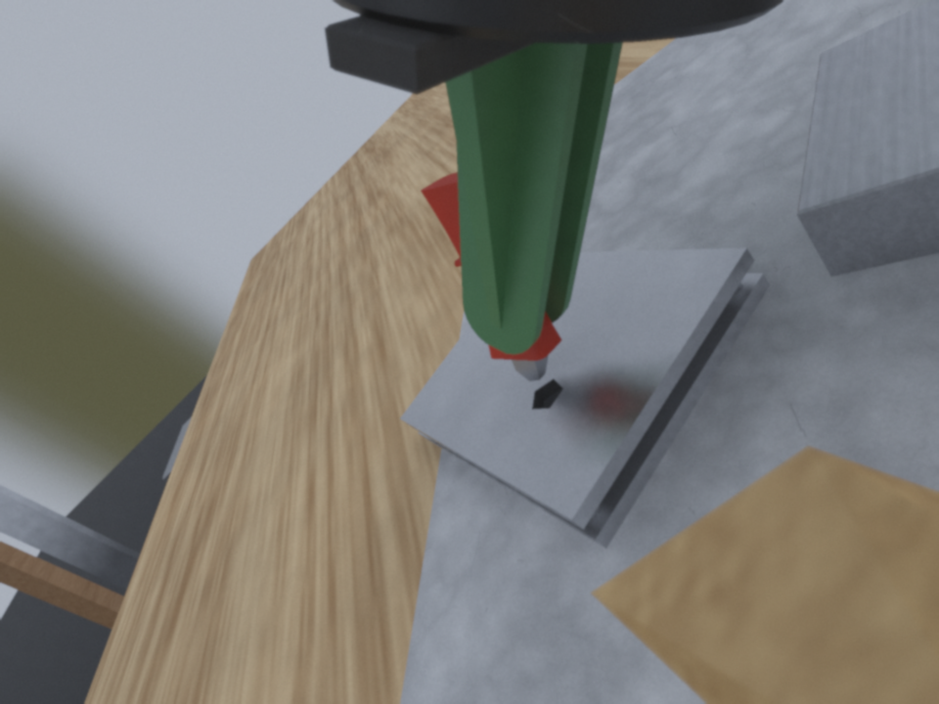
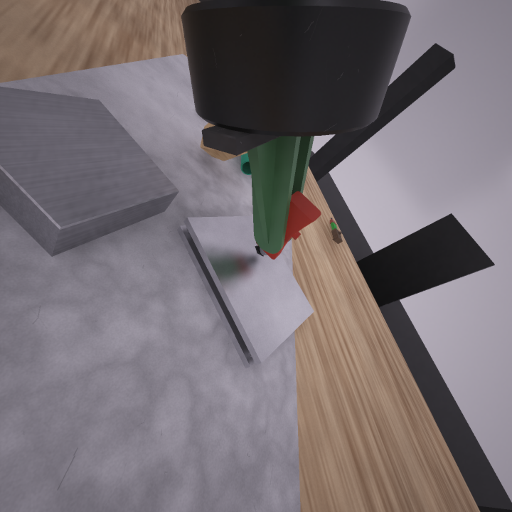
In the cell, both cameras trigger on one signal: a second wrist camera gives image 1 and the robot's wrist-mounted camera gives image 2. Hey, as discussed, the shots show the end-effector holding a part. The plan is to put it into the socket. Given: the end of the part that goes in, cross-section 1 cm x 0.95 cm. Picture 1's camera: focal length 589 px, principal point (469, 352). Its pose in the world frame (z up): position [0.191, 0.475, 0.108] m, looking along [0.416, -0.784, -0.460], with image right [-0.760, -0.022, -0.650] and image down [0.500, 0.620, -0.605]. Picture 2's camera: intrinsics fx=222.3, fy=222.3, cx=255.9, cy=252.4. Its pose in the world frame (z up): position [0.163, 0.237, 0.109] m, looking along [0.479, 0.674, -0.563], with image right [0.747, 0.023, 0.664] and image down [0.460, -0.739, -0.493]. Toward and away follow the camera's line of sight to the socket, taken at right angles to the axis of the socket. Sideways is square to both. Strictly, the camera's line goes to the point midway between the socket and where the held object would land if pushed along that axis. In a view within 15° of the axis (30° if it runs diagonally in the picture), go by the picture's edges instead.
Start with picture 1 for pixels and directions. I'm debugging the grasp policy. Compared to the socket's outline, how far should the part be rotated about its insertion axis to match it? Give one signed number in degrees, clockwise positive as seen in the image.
16.2°

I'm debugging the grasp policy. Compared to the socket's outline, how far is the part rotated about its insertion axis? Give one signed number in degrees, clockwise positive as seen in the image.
-16.2°

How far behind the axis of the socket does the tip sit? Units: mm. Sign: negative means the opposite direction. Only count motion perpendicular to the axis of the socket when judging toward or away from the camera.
4.5

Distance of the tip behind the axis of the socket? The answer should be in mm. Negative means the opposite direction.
4.5

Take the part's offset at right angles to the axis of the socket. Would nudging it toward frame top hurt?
Yes

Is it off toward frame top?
Yes

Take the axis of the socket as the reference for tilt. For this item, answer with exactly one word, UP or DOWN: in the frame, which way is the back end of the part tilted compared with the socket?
UP

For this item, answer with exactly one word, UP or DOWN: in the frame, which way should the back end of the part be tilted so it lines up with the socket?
DOWN
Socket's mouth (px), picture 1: (546, 395)
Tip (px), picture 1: (536, 376)
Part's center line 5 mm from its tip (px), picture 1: (530, 361)
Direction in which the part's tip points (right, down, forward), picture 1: [0.37, 0.84, 0.40]
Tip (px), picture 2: (263, 252)
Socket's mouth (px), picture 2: (259, 250)
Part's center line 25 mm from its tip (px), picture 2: (278, 236)
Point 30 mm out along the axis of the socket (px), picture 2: (288, 229)
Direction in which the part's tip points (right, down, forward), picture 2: [-0.38, 0.45, 0.80]
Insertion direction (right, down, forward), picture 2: [-0.66, 0.49, 0.56]
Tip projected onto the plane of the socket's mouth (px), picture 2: (260, 255)
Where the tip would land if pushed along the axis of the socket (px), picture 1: (544, 384)
